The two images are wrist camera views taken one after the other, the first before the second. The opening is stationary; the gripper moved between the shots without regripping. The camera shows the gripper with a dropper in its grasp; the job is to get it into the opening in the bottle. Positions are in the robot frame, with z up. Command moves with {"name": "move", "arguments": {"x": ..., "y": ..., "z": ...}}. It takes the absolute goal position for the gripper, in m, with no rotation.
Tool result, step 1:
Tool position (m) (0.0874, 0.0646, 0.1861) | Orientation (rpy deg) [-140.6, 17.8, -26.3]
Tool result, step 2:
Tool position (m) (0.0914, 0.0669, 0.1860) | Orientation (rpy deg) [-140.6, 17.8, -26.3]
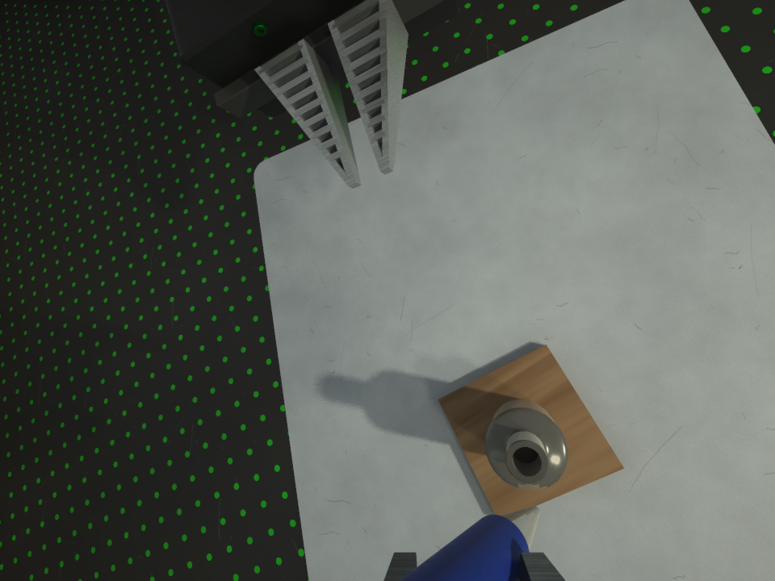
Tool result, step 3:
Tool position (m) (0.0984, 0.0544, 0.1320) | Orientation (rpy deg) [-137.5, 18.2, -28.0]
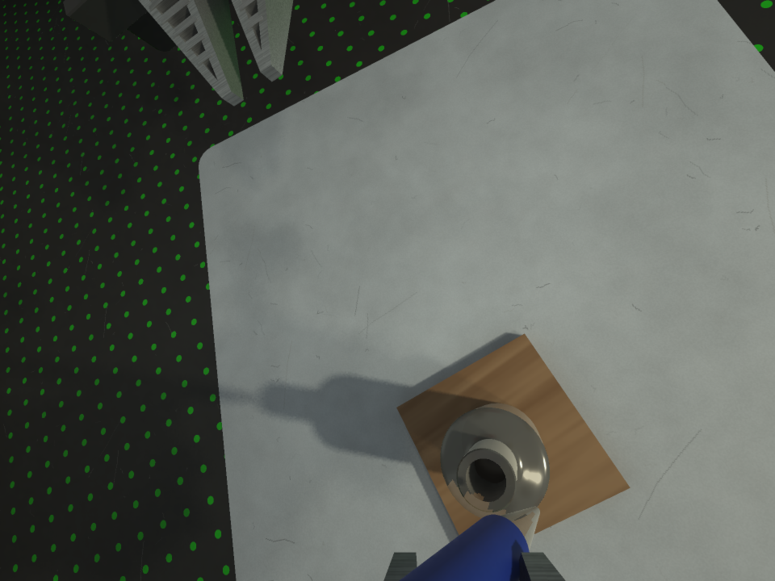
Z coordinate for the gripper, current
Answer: 0.1320 m
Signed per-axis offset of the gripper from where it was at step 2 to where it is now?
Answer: (0.0070, -0.0125, -0.0540)
